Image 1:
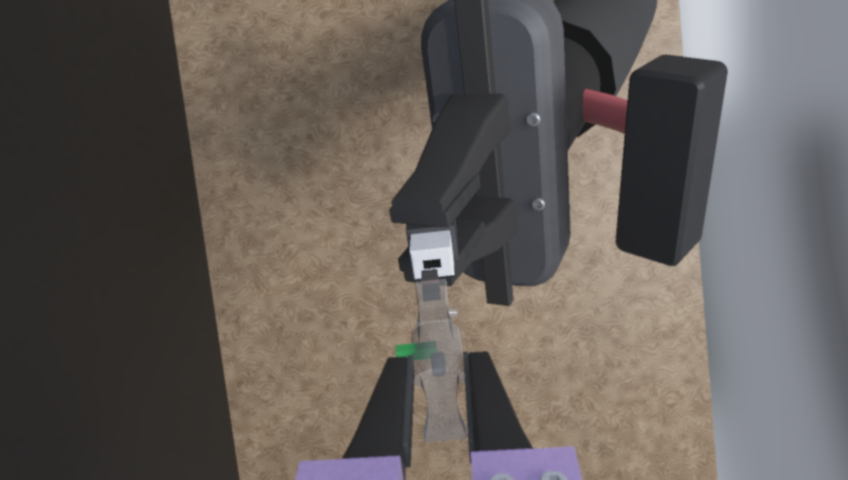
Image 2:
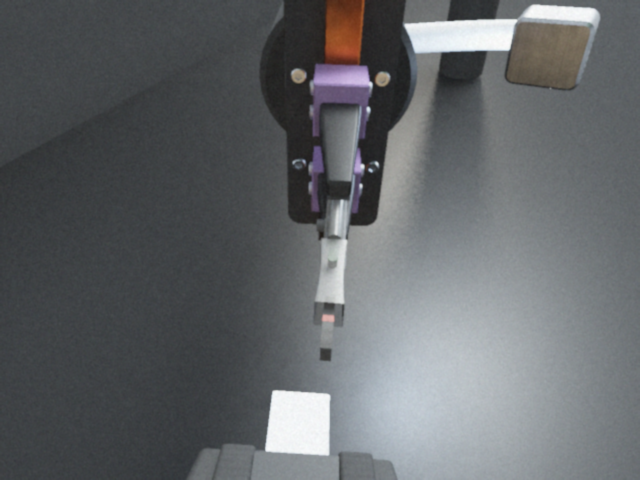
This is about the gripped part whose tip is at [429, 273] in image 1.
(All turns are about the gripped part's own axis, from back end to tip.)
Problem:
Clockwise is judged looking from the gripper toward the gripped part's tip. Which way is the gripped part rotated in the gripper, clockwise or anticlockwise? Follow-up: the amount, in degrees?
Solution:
0°
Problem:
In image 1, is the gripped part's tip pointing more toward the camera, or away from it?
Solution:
away
